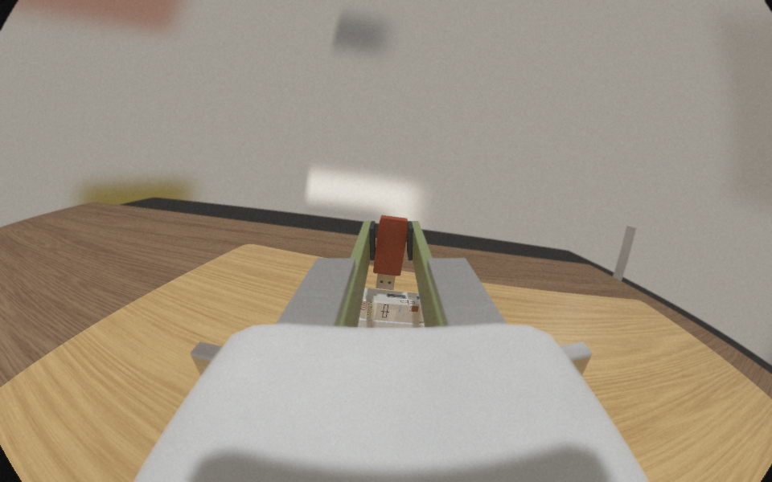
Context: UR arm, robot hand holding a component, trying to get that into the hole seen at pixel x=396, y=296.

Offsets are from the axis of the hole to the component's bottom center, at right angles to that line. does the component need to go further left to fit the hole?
no

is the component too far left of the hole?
yes

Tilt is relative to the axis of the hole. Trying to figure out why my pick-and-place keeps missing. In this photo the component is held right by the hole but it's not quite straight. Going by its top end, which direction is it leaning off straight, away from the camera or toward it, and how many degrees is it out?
Toward the camera, 7.9°
